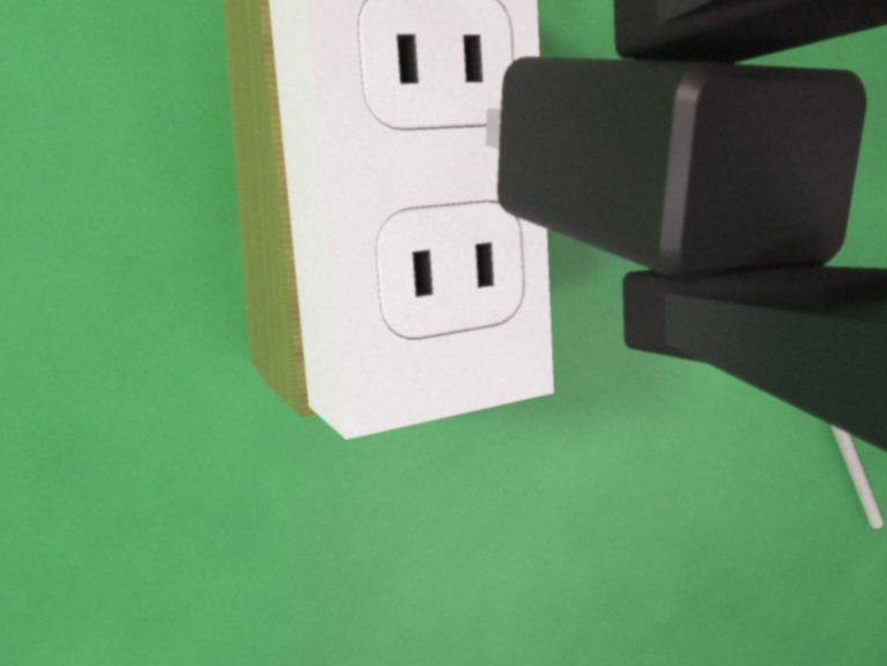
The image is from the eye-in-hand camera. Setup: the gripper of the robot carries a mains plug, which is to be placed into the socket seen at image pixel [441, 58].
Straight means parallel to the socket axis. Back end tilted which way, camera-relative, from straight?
Toward the camera.
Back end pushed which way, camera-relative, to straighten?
Away from the camera.
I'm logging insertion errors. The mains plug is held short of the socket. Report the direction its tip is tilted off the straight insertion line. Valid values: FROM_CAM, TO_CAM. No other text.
FROM_CAM
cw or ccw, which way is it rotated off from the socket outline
cw
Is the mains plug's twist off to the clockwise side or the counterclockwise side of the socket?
clockwise
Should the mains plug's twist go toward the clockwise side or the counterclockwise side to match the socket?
counterclockwise
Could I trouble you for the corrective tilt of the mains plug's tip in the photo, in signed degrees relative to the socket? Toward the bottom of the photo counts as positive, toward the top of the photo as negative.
+6.8°
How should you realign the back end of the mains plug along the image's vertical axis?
Tilt it up
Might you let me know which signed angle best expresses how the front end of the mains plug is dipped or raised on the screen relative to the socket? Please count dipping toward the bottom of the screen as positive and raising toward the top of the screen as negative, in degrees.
-6.8°
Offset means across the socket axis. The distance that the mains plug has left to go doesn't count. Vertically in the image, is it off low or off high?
Low
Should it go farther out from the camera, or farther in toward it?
Farther in toward the camera, 9.8 mm.
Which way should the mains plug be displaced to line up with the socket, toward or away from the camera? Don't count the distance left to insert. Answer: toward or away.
toward
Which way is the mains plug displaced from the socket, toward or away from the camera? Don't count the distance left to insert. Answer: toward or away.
away
